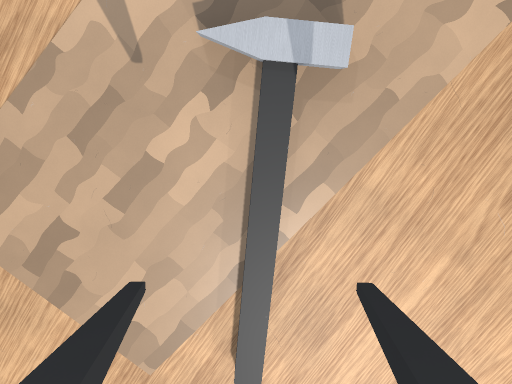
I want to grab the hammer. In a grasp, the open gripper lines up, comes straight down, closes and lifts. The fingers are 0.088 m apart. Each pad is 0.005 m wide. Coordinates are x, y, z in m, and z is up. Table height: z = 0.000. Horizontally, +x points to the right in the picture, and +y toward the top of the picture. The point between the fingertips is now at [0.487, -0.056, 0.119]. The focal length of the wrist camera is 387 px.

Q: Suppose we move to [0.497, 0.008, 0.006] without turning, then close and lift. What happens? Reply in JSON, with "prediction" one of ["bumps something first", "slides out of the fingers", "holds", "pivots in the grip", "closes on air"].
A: {"prediction": "holds"}
